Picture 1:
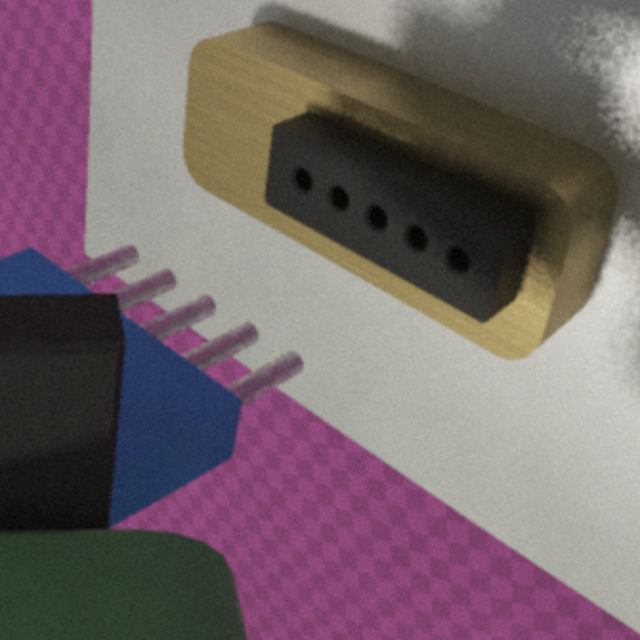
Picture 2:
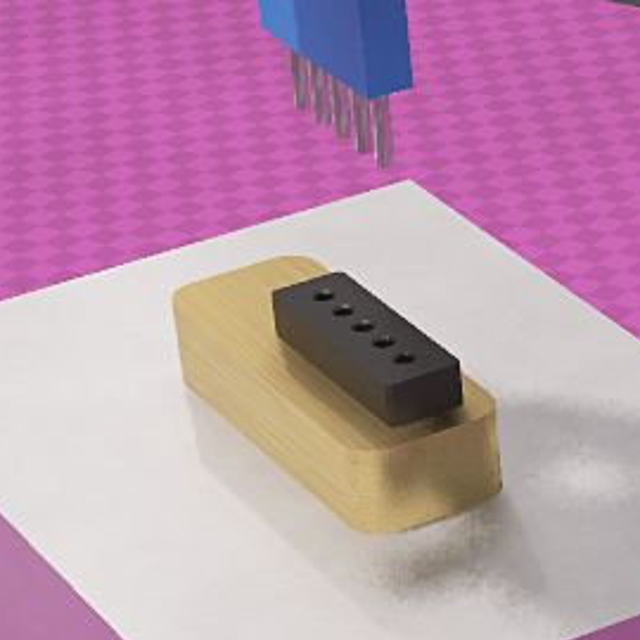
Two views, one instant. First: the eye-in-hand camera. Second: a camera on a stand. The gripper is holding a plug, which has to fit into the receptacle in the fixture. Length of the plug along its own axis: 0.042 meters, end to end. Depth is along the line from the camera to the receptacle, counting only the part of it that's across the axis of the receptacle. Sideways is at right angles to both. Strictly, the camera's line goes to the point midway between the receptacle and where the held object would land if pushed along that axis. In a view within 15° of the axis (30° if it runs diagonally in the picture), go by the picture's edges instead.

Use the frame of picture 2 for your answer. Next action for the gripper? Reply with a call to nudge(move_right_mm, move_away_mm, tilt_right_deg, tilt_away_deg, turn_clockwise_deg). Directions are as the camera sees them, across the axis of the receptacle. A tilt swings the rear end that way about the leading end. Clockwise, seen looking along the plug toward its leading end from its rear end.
nudge(-0.1, 0.1, 0, 0, 0)
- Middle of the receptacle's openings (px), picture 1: (375, 218)
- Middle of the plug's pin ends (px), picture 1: (208, 305)
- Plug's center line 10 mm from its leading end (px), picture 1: (153, 331)
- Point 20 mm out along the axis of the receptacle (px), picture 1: (294, 261)
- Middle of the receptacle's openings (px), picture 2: (363, 326)
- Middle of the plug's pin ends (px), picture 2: (343, 135)
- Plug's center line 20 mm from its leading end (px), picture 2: (332, 28)
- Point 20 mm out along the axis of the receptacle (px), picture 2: (353, 227)
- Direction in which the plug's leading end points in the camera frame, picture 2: [0.05, 0.80, 0.60]
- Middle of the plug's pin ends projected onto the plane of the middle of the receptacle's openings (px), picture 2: (363, 326)
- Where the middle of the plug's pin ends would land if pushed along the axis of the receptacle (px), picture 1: (376, 218)
